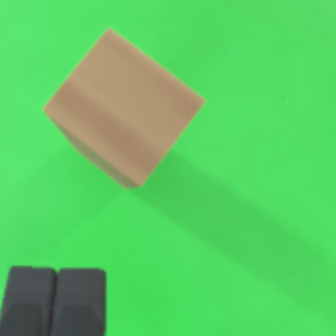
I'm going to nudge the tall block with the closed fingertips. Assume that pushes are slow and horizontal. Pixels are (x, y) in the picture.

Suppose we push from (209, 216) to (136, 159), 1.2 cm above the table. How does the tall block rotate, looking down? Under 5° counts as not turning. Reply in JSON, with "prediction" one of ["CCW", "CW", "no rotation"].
{"prediction": "no rotation"}

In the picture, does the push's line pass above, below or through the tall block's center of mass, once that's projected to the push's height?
Through it
